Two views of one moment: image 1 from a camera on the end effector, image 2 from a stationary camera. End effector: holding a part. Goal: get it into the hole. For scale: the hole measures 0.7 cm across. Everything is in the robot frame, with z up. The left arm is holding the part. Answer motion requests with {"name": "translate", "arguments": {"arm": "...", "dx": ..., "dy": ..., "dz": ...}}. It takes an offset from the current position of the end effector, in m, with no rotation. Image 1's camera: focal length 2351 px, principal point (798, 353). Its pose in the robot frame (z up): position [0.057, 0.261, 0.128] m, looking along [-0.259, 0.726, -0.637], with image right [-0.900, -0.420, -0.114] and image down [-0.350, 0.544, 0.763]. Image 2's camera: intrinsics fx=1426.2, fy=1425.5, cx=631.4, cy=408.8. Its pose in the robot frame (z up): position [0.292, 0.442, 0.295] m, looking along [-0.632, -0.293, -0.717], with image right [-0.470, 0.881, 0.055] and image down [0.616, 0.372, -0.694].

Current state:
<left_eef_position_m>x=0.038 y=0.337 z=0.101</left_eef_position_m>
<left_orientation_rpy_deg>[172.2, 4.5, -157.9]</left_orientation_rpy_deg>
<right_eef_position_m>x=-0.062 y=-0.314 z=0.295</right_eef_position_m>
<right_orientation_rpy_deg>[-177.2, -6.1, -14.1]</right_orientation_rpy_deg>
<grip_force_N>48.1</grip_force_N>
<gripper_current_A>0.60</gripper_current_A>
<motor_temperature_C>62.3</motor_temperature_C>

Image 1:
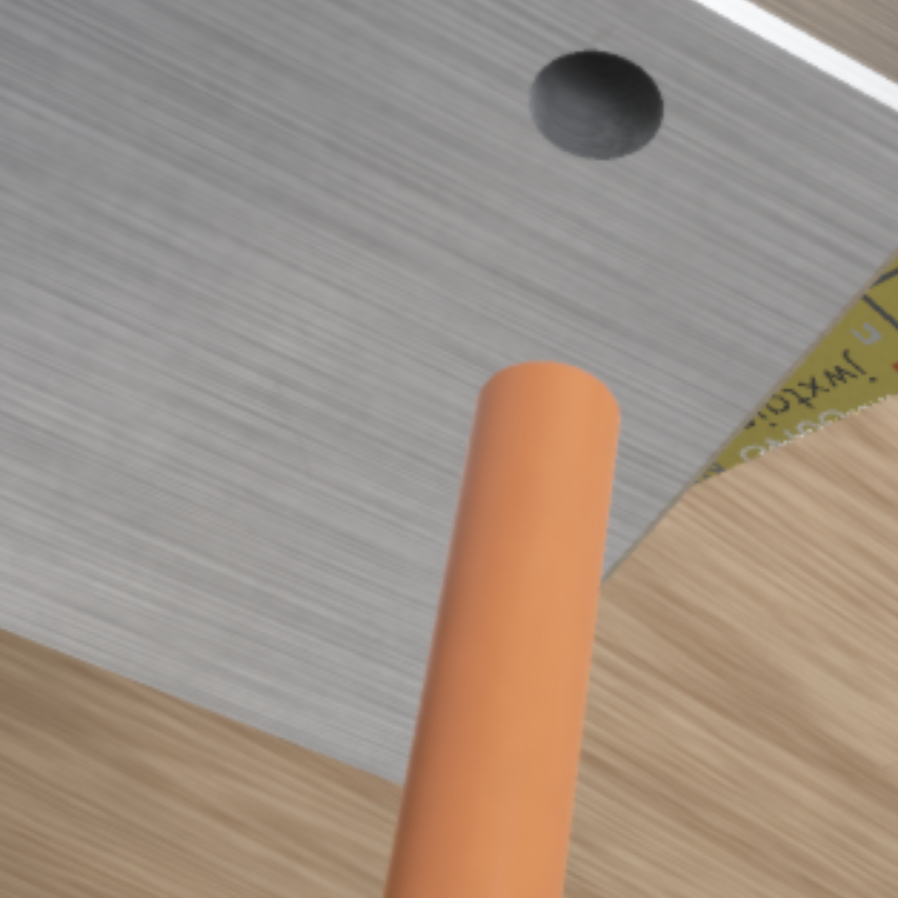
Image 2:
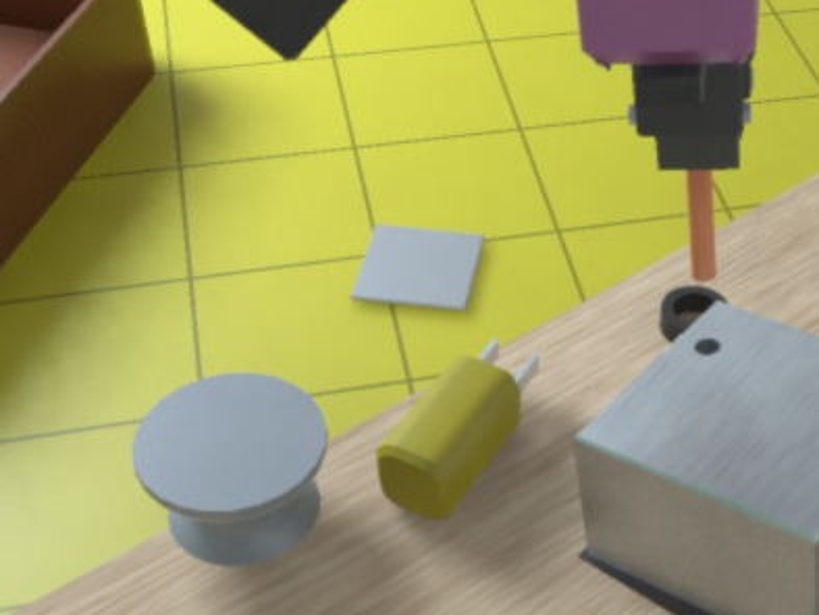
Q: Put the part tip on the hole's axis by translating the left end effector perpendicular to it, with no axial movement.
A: {"name": "translate", "arguments": {"arm": "left", "dx": 0.000, "dy": 0.000, "dz": 0.000}}

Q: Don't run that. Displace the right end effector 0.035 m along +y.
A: {"name": "translate", "arguments": {"arm": "right", "dx": 0.000, "dy": 0.035, "dz": 0.000}}

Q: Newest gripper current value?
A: 0.60 A
